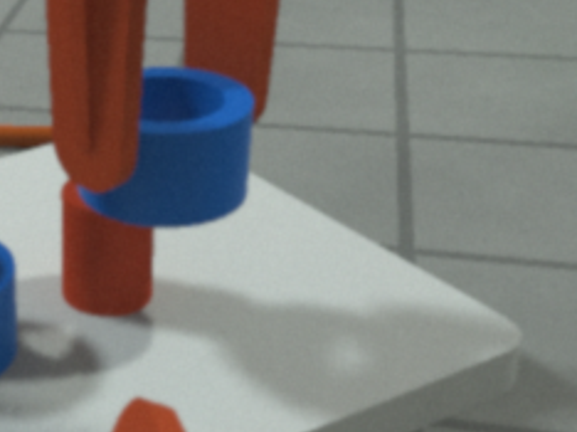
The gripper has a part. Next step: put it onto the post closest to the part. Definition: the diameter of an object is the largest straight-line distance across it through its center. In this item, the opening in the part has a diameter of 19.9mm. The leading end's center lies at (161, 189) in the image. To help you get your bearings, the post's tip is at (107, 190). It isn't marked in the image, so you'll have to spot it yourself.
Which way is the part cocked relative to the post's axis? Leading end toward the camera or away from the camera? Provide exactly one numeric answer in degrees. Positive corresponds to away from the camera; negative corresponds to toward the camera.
0
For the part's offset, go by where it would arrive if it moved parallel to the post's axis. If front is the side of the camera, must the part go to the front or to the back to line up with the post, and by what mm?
To the back, 8.5 mm.
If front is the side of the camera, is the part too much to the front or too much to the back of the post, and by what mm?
Too much to the front, 8.5 mm.
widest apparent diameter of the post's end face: 94 px
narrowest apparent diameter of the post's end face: 42 px
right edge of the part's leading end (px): (246, 191)
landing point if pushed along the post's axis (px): (160, 213)
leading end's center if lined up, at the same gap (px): (108, 167)
